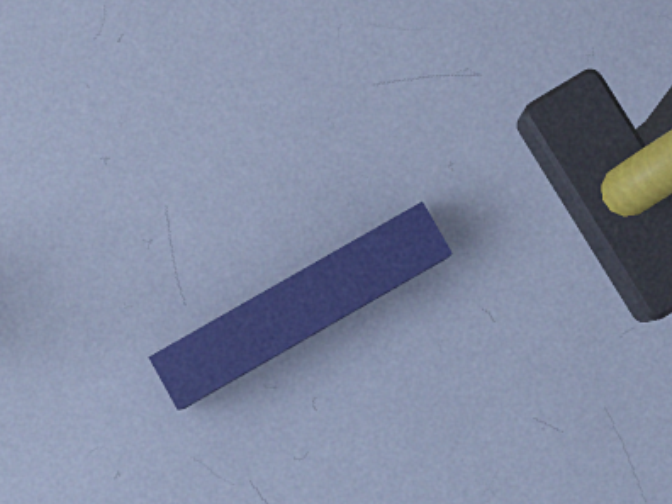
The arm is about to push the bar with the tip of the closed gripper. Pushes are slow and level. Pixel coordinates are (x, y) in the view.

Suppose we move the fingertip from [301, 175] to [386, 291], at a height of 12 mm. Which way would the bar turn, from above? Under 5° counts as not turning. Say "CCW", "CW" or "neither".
CW

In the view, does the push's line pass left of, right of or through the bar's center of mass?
Right of it

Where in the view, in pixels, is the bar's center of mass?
[302, 306]

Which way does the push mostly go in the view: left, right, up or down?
down
